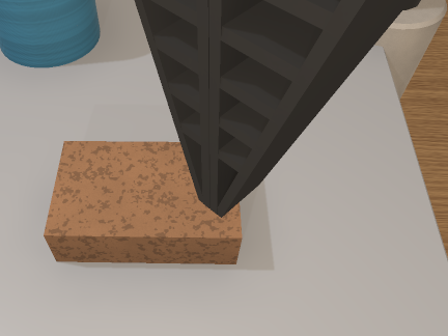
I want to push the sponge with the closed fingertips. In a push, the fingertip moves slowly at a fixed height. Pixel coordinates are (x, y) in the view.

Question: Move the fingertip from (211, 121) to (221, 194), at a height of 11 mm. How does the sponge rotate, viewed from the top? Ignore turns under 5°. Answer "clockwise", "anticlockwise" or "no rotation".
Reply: clockwise
